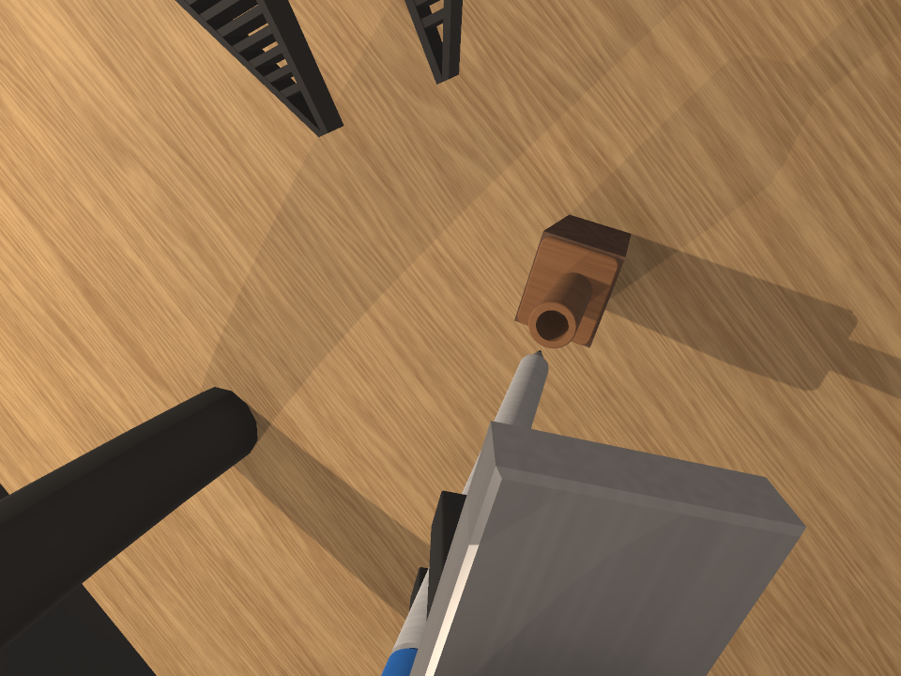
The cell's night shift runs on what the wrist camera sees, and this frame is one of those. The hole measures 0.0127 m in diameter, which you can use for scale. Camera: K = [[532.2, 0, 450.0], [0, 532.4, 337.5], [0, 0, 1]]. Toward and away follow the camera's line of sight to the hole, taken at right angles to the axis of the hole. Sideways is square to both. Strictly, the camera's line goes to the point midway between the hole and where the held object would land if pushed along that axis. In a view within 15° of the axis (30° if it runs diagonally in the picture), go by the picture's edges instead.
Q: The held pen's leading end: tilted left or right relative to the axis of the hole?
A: left

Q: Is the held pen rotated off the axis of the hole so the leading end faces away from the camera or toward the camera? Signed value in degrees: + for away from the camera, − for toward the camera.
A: -1

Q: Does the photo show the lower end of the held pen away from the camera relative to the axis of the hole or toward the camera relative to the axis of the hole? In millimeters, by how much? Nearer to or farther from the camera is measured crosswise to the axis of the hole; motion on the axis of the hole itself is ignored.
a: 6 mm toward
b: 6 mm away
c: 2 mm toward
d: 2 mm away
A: b

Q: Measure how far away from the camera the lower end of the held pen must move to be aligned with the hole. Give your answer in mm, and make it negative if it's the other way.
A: -6

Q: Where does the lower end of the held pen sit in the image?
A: [539, 351]

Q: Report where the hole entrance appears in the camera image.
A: [552, 325]

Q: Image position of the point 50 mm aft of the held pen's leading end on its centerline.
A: [516, 414]

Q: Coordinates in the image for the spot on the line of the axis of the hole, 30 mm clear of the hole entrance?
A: [537, 350]

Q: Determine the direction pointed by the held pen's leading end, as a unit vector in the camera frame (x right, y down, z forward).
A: [0.29, -0.34, 0.90]

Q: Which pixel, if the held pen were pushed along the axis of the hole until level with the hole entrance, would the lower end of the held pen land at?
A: [546, 339]
